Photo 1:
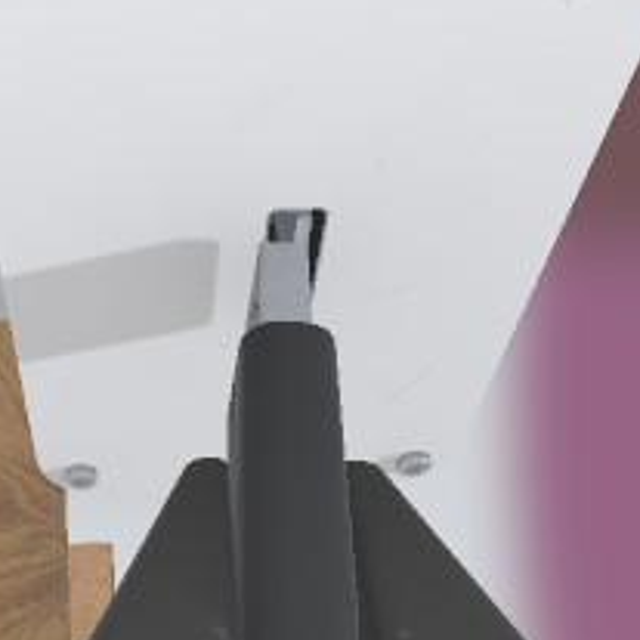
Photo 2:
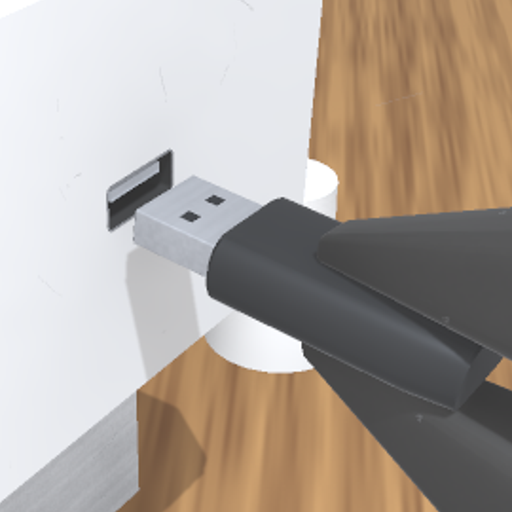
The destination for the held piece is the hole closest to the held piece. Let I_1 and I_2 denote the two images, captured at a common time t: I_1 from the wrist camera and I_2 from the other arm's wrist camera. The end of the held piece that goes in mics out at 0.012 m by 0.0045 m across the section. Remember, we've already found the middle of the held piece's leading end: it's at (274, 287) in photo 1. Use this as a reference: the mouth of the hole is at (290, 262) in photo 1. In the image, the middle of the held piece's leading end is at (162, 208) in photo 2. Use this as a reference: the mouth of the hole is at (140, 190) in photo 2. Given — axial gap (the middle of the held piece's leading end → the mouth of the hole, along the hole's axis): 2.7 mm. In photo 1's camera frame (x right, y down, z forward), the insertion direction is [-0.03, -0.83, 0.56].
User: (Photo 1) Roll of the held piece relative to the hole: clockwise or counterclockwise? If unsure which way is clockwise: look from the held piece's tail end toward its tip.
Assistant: Clockwise

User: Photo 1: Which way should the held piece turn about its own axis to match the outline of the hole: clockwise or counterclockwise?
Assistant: Counterclockwise

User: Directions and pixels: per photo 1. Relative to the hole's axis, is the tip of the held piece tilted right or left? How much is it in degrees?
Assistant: 5 degrees right

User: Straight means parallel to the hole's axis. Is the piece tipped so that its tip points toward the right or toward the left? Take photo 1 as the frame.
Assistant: Its tip points toward the right.

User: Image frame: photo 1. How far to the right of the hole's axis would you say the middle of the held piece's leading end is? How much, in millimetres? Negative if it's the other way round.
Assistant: -2.0

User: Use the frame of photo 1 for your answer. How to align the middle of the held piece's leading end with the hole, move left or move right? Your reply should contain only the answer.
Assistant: Right
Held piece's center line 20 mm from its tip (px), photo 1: (280, 452)
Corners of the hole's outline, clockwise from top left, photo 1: (271, 212), (326, 209), (308, 306), (258, 308)
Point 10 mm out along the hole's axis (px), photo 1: (304, 336)
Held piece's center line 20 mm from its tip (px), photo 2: (302, 271)
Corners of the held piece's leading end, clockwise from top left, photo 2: (134, 209), (192, 173), (188, 206), (131, 243)
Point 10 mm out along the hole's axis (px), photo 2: (208, 213)
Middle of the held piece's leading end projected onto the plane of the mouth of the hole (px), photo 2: (144, 201)
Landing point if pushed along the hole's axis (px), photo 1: (271, 268)

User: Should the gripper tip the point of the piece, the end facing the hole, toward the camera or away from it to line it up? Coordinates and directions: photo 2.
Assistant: Away from it

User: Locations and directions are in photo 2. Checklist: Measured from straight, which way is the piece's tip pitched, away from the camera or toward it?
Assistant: The tip is pitched 3° toward the camera.
